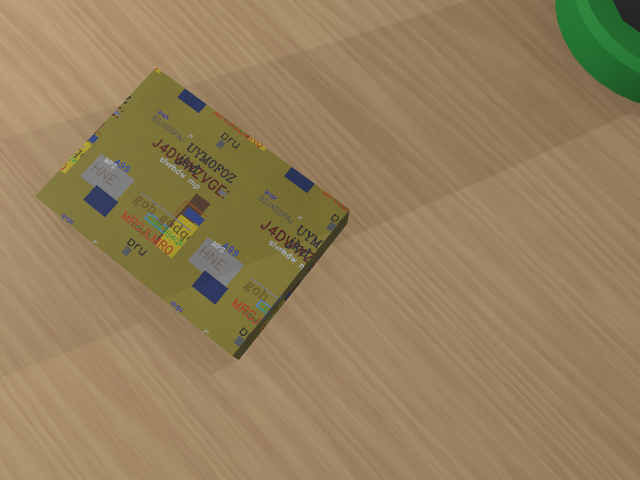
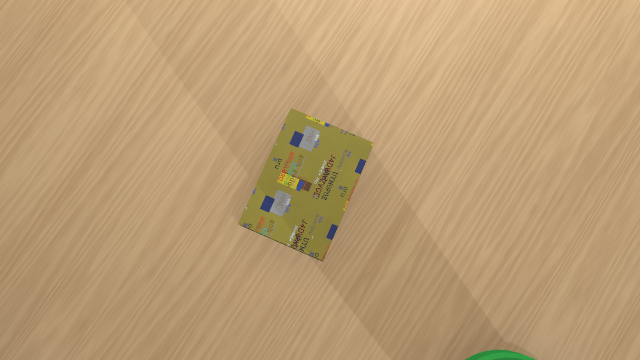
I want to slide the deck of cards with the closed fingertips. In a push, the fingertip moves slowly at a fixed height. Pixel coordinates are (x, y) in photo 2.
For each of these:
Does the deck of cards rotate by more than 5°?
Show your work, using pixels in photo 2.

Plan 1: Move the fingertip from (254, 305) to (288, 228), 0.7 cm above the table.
Center of mass: (306, 184)
Looking along the push, its line passes 0.1 cm right of the center of mass.
That leaves almost no lever to turn it.
Answer: No
